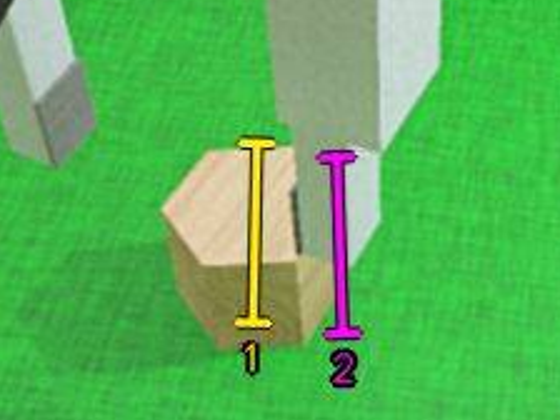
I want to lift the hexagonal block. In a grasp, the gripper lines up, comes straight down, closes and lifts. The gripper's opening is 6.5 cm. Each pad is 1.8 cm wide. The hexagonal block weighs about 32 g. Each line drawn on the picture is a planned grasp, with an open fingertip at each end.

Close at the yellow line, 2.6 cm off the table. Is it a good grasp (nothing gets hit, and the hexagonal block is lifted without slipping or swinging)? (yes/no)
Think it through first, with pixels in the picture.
Open fingertips: (257, 143) and (253, 322)
Way in: clear.
The fingers overlap it by 1.0 cm from their tips.
Width at the pads: 4.0 cm
Once gripped, the pads press on it head-on.
Weight: about 32 g
Center of mass: (256, 248), 0.1 cm horizontally from the middle of where it's gripped
The pads can hold that.
Answer: yes
